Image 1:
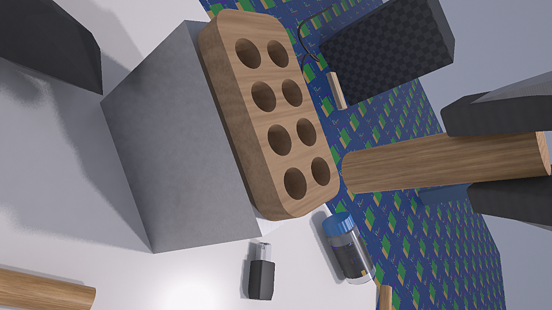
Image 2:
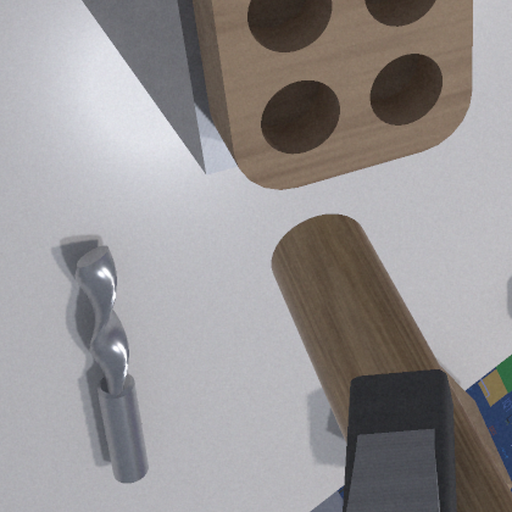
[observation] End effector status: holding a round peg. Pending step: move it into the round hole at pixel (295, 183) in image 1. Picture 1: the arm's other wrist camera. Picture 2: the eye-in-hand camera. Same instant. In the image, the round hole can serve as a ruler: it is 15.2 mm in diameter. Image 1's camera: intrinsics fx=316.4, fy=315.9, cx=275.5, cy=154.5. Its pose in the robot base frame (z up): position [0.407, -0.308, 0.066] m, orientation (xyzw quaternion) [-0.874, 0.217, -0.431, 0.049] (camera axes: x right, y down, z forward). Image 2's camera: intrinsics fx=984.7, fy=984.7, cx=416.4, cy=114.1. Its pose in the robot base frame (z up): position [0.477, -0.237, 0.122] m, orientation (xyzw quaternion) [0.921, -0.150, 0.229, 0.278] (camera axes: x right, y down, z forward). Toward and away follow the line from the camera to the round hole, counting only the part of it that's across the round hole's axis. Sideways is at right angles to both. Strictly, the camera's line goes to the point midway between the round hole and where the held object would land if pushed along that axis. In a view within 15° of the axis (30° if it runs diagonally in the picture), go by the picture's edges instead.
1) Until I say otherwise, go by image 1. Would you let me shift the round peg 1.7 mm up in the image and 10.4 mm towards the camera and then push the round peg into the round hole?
Not yet. That move goes the wrong way. Tilt the round peg's tail end 4.9° up in the image, pivoting on its tip. Move the round peg 1.7 mm up in the image and 10.4 mm away from the camera. Then guide it straight in.

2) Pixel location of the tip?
(354, 172)

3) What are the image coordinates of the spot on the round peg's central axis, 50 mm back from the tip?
(532, 145)

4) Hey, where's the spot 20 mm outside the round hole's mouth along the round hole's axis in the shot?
(330, 174)

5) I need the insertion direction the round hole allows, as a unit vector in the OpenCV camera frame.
[-0.68, 0.26, 0.69]

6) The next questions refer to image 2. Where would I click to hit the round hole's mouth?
(301, 117)

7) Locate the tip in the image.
(319, 253)

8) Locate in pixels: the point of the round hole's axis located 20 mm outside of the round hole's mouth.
(342, 173)

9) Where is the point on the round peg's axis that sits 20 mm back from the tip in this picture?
(367, 349)

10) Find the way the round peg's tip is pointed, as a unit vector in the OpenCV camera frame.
[-0.39, -0.54, 0.74]

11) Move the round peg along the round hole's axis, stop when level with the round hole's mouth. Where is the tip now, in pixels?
(245, 133)

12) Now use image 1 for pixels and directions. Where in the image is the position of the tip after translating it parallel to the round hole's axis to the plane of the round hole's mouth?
(281, 191)
